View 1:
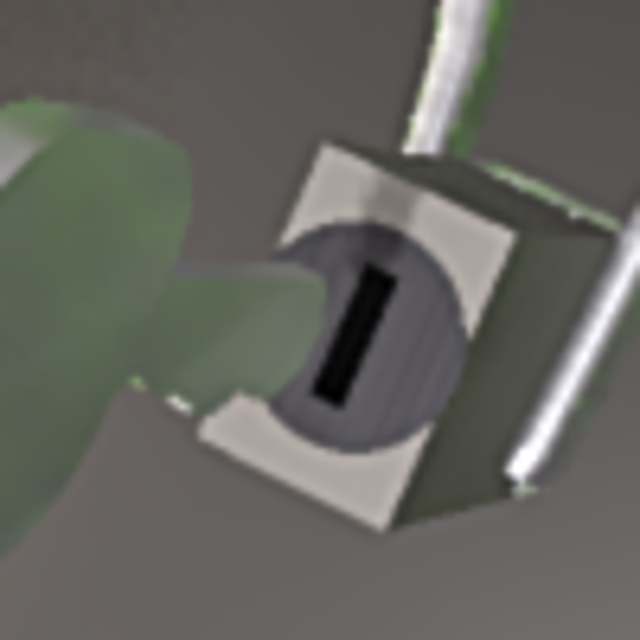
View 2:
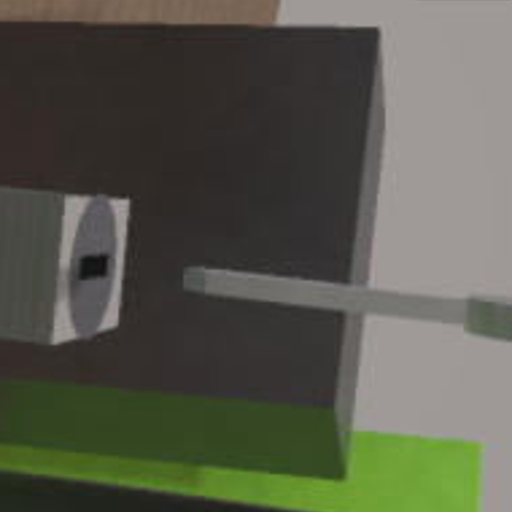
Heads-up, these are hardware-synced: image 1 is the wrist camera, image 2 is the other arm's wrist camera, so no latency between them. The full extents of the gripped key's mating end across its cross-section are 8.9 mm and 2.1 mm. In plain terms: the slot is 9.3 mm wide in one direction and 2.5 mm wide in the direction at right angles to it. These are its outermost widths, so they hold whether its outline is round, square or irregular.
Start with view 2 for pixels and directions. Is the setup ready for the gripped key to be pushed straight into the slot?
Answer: Yes. It's lined up and straight, so push it straight in.
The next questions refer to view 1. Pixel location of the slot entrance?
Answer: (354, 337)
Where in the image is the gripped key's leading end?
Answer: (298, 338)
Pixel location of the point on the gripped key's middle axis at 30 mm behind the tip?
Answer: (82, 345)
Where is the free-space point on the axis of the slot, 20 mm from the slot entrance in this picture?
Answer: (234, 345)
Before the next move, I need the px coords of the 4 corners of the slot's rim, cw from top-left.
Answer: (366, 262), (400, 278), (342, 411), (308, 394)
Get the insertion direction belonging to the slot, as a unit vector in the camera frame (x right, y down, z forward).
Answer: [0.25, -0.02, 0.97]
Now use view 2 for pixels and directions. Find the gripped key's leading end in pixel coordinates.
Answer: (186, 277)
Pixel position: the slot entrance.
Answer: (93, 266)
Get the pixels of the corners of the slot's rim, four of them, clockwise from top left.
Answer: (79, 255), (108, 253), (106, 276), (77, 281)
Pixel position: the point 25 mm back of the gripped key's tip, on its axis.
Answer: (443, 309)
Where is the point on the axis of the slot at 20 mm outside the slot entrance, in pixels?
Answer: (288, 288)
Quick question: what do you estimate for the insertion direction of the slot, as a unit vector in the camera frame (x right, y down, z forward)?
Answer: [-0.96, -0.10, 0.26]
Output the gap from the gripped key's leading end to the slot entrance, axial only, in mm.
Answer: 9.8 mm
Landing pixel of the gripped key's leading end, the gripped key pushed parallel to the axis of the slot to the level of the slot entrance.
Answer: (93, 267)
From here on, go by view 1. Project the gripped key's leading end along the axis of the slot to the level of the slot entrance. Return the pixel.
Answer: (354, 334)
